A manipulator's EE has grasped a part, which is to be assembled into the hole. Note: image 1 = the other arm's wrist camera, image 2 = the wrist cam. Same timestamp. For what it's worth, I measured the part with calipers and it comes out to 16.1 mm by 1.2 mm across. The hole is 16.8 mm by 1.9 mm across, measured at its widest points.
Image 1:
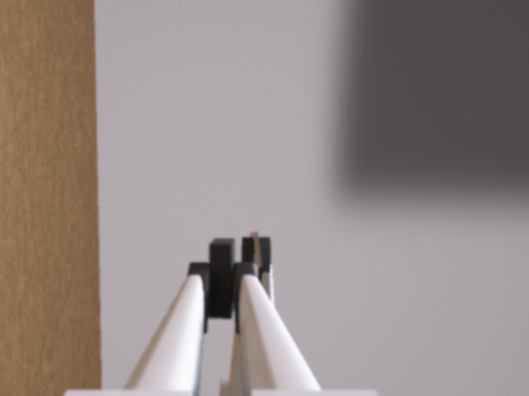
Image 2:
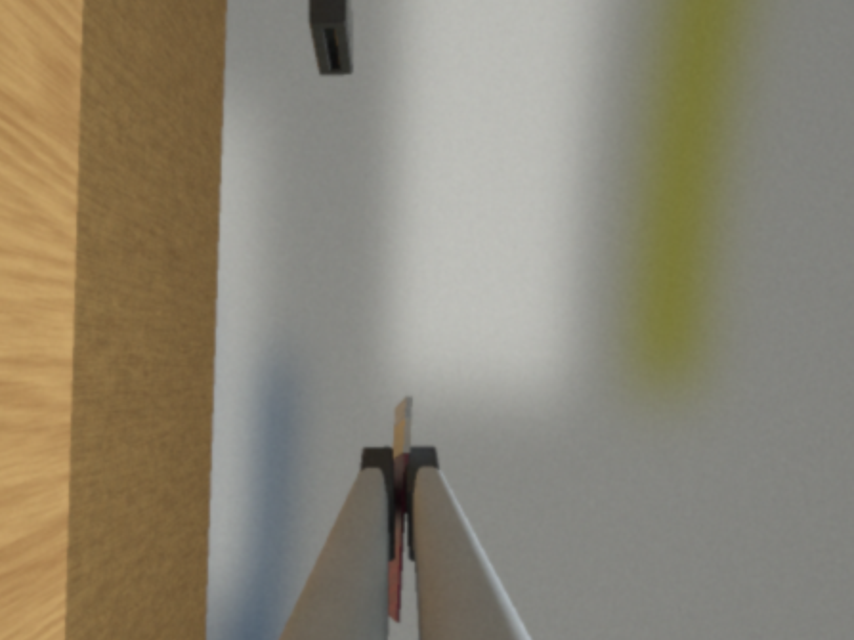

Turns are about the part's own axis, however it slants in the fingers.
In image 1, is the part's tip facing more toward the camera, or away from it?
toward

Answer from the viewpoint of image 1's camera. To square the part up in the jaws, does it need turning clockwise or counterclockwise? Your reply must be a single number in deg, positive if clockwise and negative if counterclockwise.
7

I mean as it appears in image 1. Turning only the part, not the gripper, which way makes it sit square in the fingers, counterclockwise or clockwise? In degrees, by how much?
7° clockwise

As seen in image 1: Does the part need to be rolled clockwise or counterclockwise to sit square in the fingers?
clockwise

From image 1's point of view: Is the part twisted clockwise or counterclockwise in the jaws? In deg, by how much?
7° counterclockwise
